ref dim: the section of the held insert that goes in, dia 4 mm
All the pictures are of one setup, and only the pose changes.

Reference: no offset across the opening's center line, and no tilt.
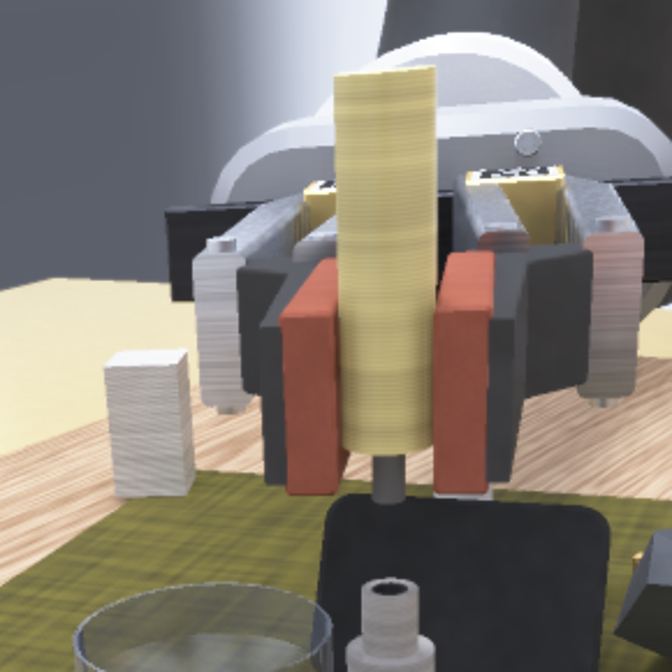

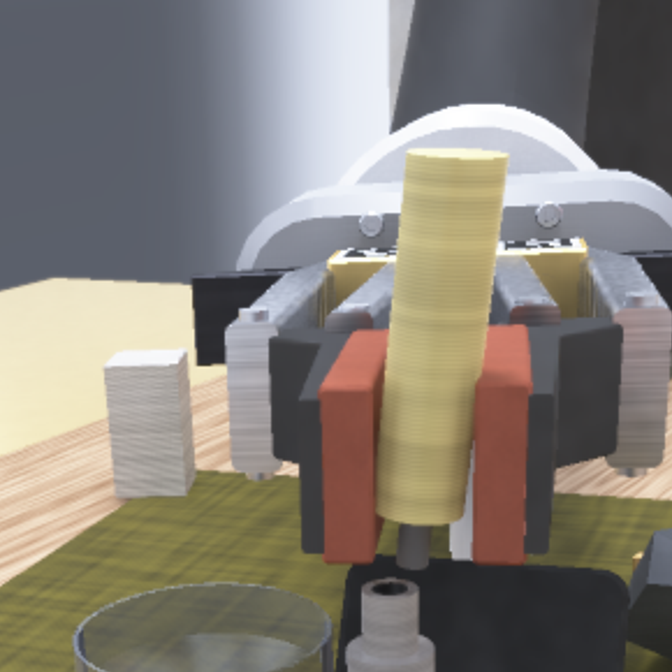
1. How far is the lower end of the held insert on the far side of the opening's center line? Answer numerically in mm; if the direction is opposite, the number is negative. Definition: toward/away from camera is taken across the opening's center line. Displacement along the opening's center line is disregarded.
+0.6
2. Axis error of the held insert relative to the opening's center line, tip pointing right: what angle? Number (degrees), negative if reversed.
-6
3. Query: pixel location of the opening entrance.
(389, 588)
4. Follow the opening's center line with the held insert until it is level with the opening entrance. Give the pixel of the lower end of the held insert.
(411, 586)

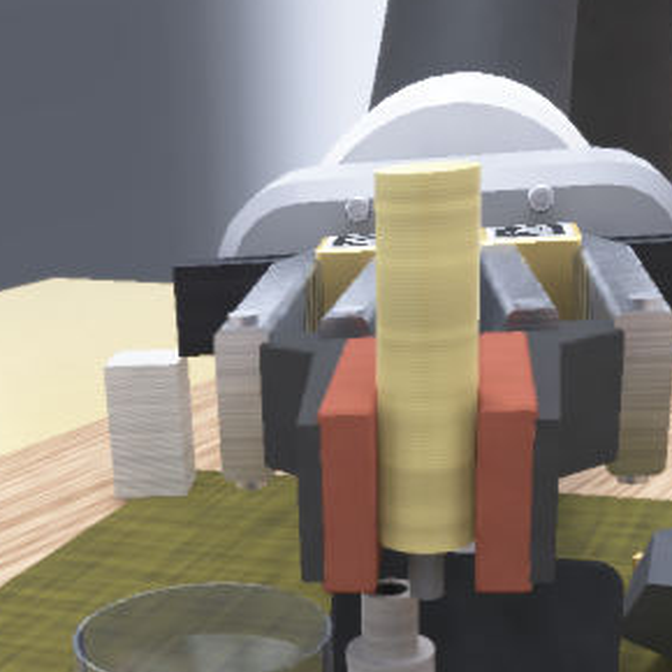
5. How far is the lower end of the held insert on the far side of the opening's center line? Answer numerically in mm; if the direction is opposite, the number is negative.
-7.4
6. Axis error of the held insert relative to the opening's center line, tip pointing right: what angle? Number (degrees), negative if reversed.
0
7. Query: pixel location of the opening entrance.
(389, 588)
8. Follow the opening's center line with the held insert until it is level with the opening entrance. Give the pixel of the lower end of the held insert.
(426, 610)

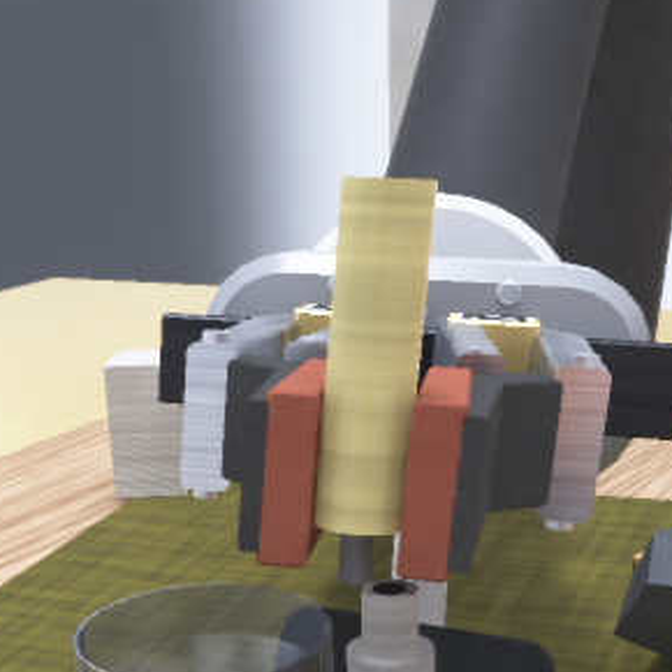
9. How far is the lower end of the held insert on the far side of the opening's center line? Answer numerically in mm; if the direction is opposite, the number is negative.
+2.1
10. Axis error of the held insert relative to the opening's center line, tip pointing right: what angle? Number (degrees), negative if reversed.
-6
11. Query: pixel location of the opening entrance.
(389, 588)
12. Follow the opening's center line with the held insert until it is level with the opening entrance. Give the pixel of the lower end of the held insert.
(352, 583)

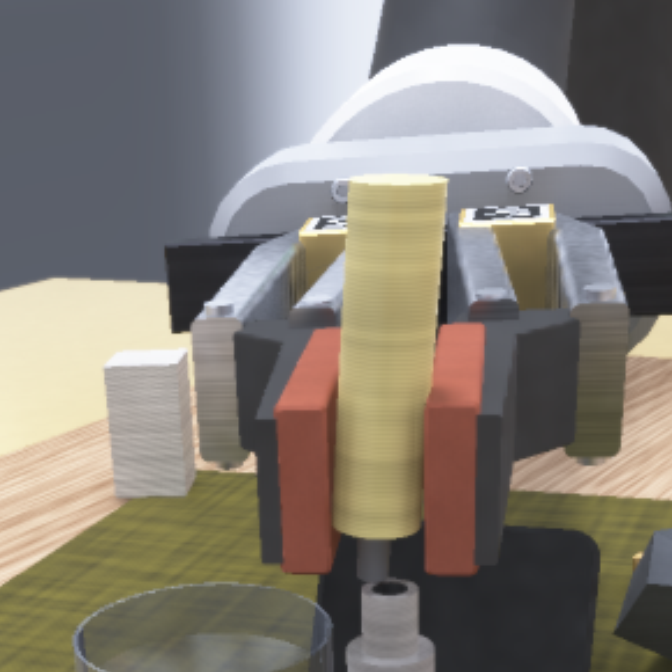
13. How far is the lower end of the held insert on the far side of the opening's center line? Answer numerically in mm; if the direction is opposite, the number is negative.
+3.6
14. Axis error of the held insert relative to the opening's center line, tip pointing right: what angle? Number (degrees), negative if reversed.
-4
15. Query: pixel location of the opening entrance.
(389, 588)
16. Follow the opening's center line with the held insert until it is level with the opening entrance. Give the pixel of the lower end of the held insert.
(372, 578)

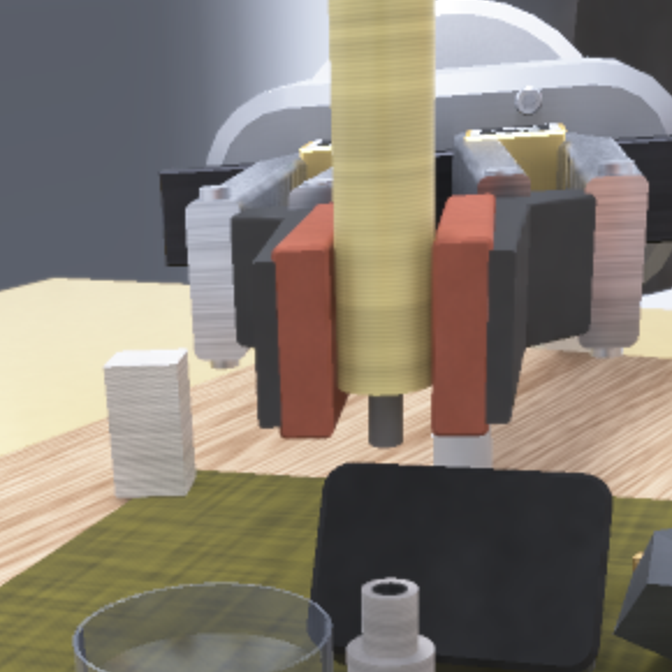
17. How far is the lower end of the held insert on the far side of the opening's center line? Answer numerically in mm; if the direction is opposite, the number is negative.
-1.9
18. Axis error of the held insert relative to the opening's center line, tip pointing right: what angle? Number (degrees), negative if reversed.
0
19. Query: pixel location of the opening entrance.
(389, 588)
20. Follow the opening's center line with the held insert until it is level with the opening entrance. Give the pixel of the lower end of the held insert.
(387, 594)

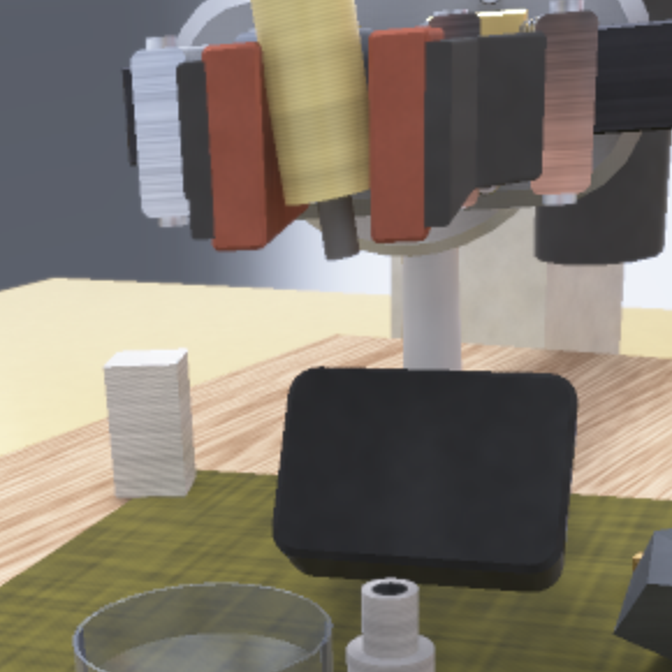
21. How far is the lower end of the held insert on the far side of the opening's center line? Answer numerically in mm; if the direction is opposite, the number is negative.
+4.2
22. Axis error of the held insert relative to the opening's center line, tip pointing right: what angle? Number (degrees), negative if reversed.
+8
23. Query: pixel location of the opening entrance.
(389, 588)
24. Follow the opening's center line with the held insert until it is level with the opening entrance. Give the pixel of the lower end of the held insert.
(350, 577)
